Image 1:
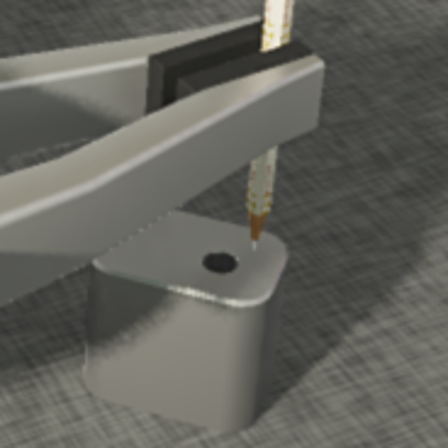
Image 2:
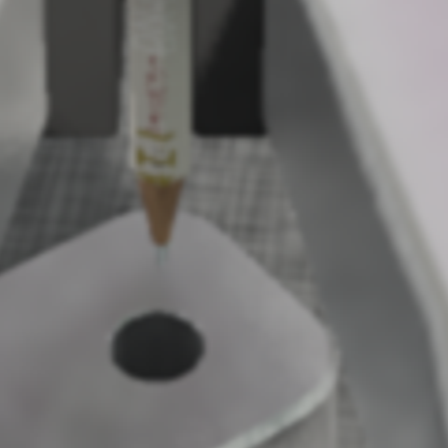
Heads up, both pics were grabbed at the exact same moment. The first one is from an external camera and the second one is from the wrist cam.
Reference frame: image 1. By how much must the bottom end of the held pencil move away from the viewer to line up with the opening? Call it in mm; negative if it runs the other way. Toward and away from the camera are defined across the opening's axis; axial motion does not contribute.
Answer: -7.9

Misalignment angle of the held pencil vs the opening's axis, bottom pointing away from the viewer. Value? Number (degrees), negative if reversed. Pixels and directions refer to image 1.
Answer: 0
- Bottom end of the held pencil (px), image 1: (253, 248)
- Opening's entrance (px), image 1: (220, 261)
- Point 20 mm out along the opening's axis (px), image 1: (225, 206)
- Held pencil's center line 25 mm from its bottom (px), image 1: (261, 179)
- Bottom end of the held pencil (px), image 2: (161, 264)
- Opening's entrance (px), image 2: (156, 345)
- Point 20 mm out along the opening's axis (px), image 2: (155, 203)
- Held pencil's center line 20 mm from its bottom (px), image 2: (160, 126)
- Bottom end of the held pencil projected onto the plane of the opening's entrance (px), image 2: (161, 265)
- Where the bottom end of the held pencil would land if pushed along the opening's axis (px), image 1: (253, 249)
